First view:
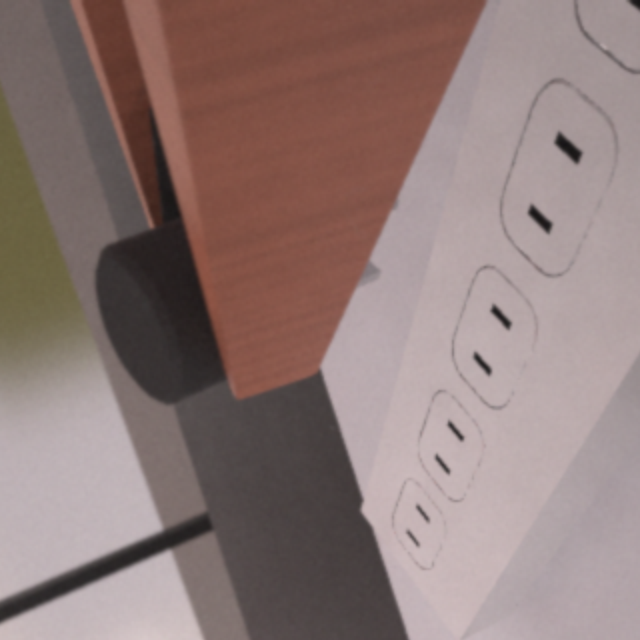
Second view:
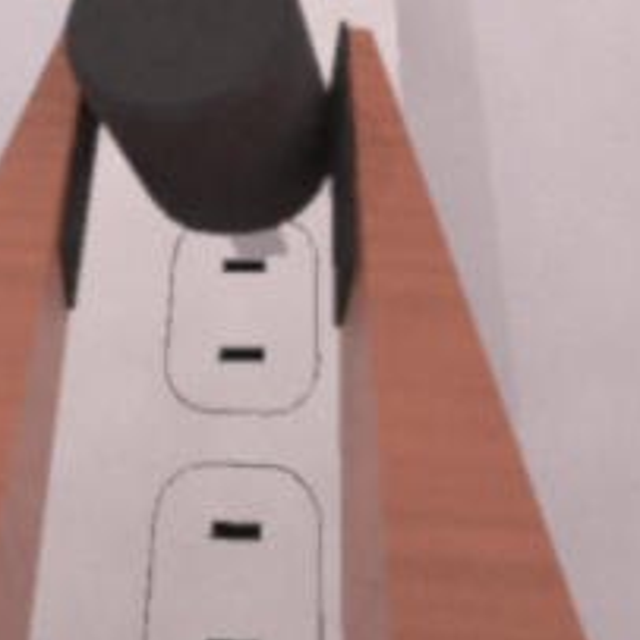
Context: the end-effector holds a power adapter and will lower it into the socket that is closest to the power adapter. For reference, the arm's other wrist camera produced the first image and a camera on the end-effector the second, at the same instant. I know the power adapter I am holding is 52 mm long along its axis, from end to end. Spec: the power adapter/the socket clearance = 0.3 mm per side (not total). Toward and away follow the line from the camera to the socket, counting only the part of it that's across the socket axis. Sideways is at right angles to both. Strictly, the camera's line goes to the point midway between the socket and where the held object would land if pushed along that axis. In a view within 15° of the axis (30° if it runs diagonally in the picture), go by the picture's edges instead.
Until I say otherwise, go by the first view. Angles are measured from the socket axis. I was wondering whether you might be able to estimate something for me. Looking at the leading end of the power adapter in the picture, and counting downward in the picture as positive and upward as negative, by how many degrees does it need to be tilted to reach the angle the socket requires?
+2°

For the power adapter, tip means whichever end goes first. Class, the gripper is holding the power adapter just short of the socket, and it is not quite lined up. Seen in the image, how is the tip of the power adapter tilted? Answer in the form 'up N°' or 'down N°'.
up 2°

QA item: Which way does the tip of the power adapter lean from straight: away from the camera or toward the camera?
The tip leans 7° away from the camera.

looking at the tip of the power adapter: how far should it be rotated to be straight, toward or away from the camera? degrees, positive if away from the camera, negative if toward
-7°

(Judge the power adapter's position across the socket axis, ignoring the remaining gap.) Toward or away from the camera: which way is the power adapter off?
Away from the camera

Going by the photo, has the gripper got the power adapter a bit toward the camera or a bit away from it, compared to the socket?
A bit away from the camera, 5 mm.

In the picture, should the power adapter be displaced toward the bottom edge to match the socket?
Yes

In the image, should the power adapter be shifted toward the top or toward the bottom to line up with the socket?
Toward the bottom

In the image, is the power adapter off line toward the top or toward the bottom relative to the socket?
Toward the top
